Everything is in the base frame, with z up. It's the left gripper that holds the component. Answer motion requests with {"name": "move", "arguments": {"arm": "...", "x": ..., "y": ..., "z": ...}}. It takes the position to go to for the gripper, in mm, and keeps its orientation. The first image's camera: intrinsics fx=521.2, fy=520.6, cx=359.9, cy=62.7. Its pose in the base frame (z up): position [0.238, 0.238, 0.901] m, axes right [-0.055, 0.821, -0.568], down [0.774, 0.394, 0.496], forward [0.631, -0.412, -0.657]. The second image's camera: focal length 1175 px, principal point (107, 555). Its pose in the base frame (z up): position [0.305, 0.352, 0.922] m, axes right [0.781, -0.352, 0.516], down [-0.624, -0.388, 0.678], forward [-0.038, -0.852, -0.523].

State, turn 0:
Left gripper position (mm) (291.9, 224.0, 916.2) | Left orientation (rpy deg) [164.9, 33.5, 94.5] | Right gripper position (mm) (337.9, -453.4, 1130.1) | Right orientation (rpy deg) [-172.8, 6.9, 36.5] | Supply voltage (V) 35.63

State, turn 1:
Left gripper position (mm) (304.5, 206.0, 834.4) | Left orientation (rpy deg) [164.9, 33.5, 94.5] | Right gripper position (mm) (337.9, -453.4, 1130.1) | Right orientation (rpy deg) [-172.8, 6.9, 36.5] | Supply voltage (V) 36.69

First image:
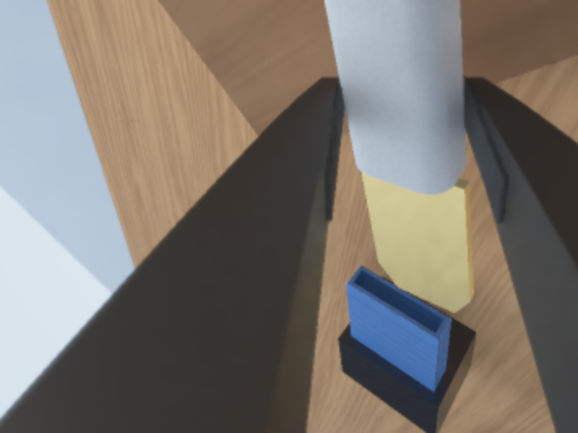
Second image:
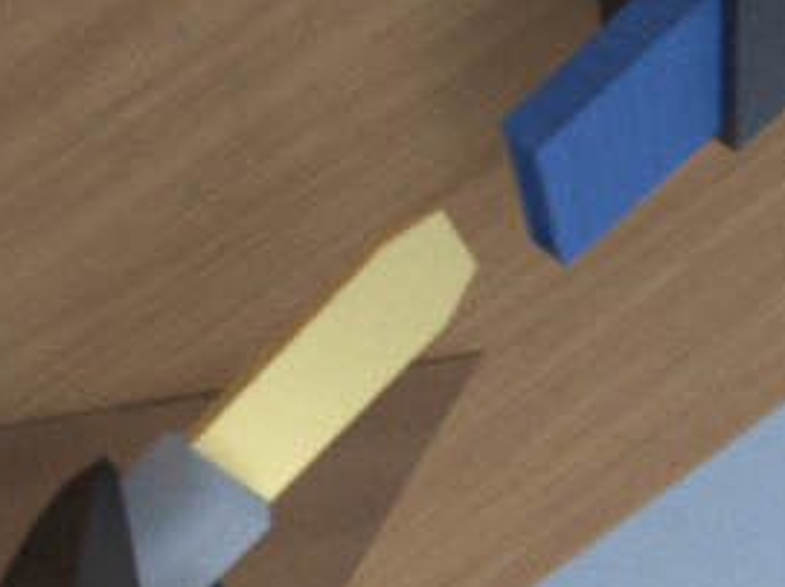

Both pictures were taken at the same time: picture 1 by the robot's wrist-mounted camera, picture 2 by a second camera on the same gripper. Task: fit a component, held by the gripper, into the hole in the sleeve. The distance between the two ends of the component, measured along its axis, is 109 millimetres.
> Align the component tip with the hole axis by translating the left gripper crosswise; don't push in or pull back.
{"name": "move", "arguments": {"arm": "left", "x": 305.6, "y": 196.5, "z": 832.3}}
